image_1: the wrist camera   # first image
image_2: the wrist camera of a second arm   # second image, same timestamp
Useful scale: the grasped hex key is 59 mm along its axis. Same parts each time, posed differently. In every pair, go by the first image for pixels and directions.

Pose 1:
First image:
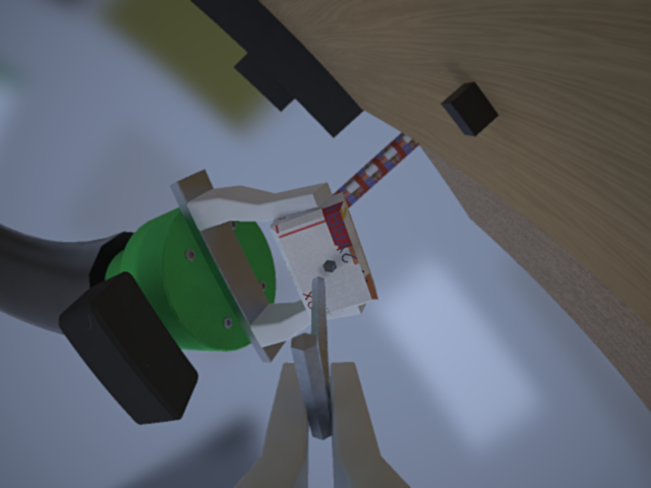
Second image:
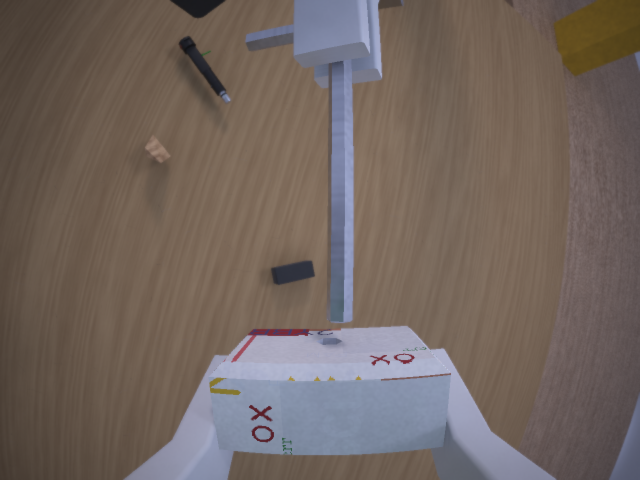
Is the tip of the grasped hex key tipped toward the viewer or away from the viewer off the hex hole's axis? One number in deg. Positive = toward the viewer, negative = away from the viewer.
+1
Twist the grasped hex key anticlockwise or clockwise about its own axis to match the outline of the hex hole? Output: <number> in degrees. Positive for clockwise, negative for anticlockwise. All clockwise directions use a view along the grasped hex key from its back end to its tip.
-13
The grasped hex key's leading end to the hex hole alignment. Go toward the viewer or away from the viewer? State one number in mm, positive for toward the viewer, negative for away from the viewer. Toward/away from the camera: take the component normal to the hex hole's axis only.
+3
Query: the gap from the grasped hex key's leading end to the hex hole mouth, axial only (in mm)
5 mm

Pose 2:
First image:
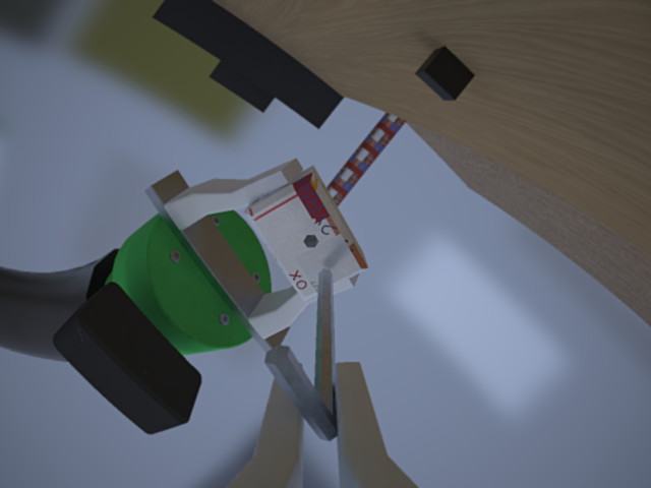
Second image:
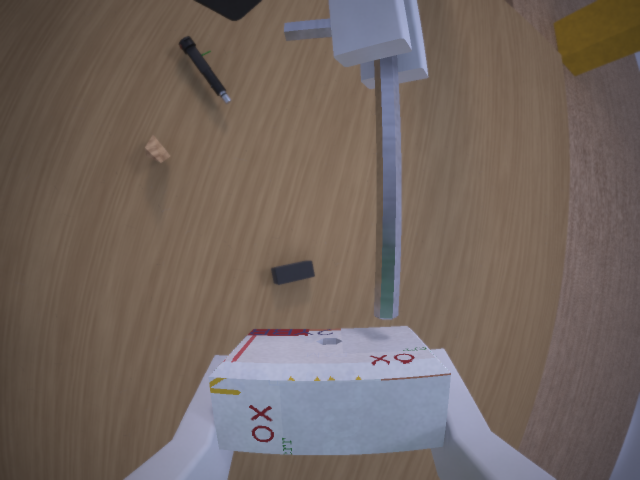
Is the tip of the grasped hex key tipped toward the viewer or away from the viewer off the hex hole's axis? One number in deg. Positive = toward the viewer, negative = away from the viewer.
+3
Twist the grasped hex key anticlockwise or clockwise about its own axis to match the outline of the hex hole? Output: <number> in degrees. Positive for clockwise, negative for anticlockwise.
-8
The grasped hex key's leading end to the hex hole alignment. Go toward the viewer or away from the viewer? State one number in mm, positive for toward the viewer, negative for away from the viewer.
+10
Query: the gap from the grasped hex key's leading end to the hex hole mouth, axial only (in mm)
5 mm

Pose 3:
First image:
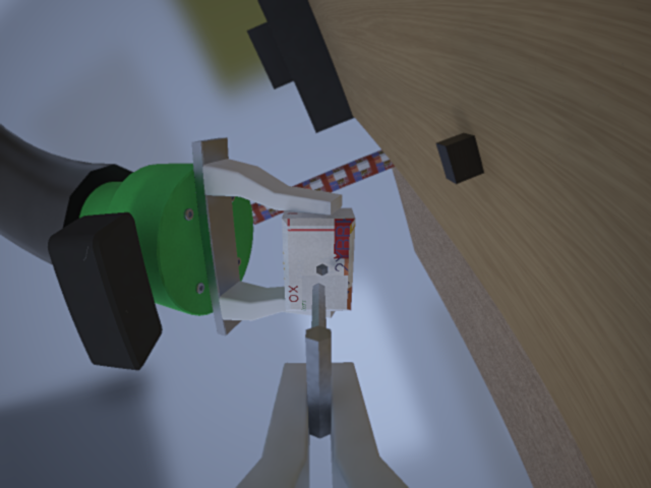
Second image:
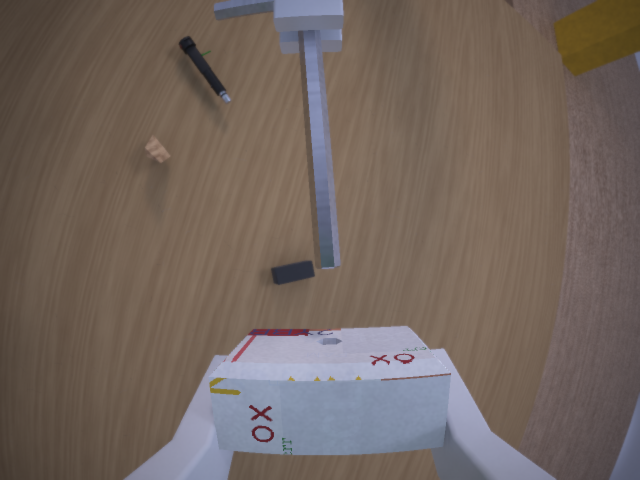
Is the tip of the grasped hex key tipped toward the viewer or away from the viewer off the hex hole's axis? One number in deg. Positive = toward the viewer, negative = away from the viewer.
-3
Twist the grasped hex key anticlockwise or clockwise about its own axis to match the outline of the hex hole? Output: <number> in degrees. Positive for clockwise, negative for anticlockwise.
+1
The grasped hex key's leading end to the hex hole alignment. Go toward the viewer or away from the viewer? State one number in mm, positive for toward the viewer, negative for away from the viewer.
0
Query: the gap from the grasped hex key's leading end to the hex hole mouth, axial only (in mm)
14 mm

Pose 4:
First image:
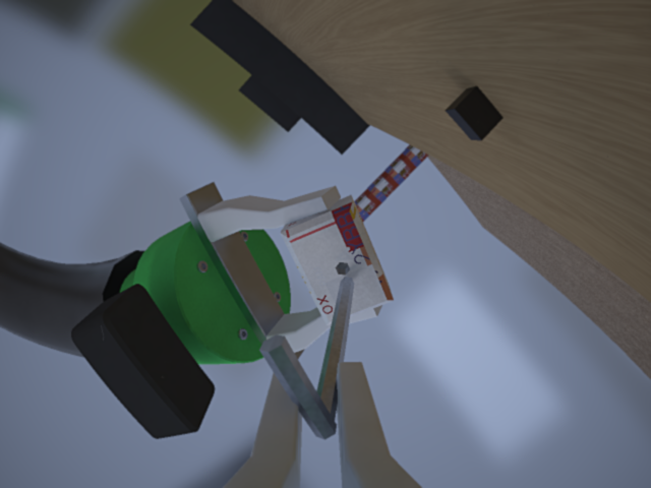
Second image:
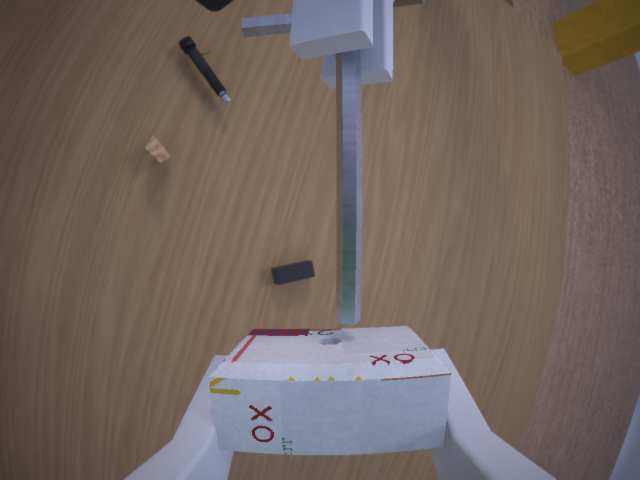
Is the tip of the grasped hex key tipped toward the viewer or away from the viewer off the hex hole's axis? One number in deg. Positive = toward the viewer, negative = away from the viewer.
+4
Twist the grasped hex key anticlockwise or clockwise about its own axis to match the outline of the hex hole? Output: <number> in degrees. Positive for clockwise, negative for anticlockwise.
-2
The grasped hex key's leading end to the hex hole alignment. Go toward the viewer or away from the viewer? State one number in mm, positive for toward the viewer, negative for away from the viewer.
+3
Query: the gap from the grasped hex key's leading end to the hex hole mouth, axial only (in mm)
4 mm

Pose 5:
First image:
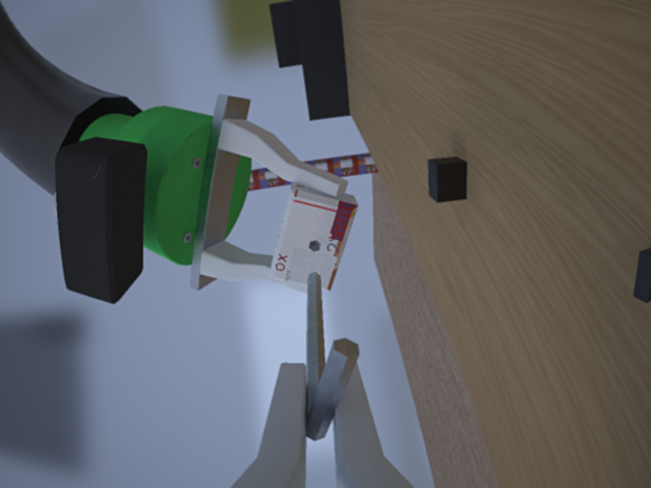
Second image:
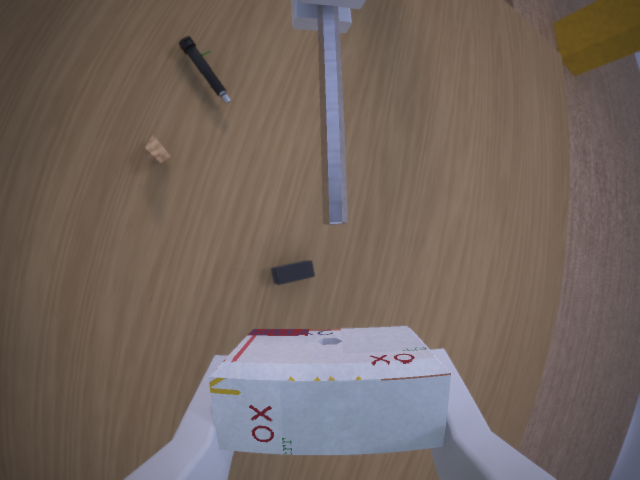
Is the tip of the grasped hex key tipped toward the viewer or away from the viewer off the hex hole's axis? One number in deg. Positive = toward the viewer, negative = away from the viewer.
0
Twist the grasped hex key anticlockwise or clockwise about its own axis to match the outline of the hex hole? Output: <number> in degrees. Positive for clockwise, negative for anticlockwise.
+2
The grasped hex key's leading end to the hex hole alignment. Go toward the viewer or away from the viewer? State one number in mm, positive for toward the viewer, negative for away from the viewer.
+1
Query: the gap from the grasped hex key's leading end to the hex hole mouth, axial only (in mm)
22 mm
